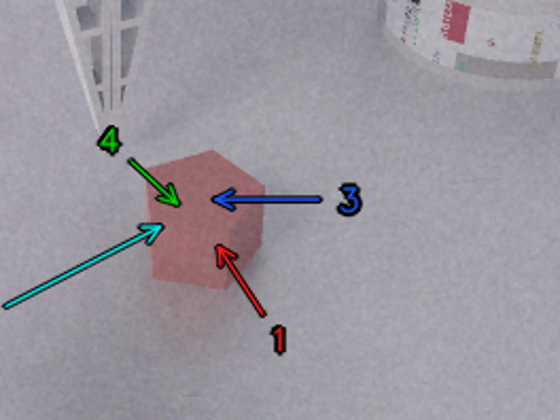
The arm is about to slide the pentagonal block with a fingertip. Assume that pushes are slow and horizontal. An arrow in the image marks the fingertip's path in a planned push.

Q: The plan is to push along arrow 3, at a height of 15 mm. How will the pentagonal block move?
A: It slides, and turns counterclockwise by about 5° (seen from above).
